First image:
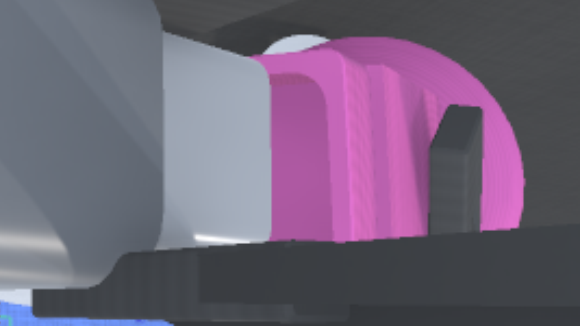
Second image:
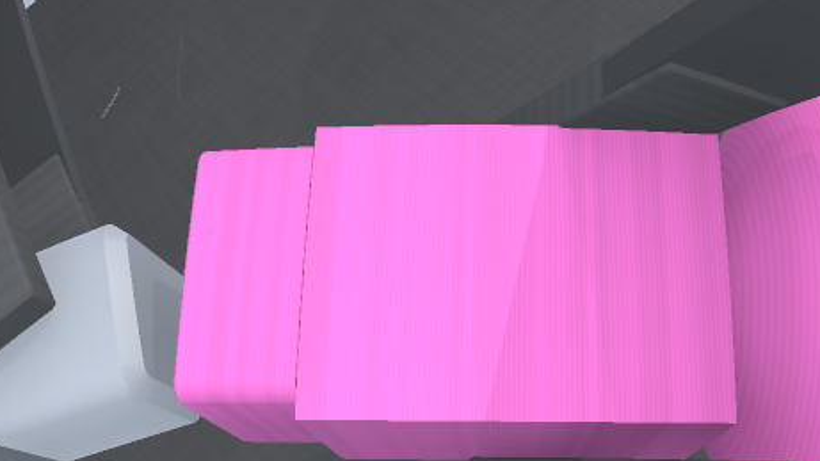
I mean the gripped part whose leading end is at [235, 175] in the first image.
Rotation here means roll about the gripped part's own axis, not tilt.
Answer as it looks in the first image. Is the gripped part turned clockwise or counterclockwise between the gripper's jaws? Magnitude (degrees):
9° counterclockwise
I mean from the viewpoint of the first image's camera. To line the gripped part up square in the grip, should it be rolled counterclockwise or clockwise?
Clockwise
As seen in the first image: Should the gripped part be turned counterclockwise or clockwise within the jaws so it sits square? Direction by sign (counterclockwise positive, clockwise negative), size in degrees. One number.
-9
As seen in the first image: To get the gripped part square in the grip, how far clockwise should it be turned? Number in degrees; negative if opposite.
9
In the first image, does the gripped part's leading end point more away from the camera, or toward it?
Toward
